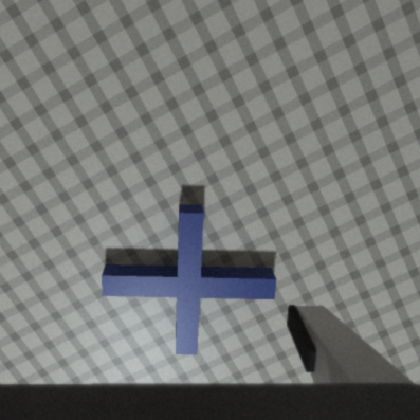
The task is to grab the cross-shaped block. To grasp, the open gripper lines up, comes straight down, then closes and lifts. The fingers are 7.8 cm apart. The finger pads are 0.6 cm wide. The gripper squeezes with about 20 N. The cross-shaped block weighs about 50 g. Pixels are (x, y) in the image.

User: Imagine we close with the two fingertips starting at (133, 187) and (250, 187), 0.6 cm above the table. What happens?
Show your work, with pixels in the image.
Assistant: Way in: clear.
Between the pads: nothing. They close 1.1 cm to the side of it.
Answer: The fingers miss it, and close on air.
